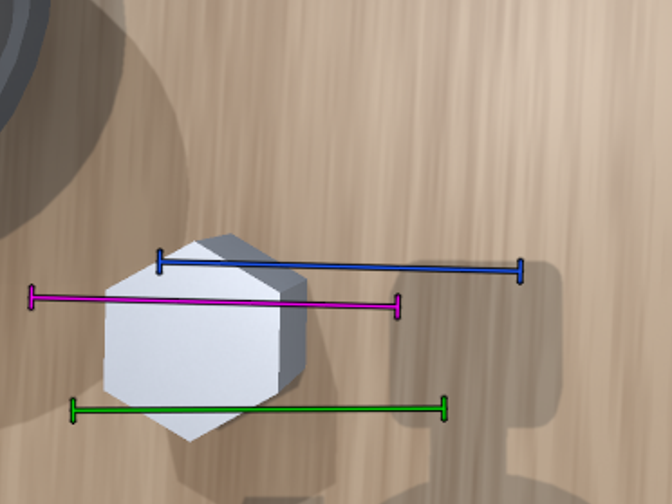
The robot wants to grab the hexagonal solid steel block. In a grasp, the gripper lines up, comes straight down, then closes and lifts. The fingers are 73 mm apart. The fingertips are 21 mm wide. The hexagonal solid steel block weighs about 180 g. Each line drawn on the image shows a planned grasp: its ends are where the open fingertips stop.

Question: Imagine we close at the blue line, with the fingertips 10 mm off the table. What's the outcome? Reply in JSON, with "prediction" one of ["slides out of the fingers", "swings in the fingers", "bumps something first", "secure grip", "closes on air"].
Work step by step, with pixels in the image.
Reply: Open fingertips: (159, 261) and (520, 271)
Way in: a finger hits the hexagonal solid steel block at (130, 276).
Answer: {"prediction": "bumps something first"}
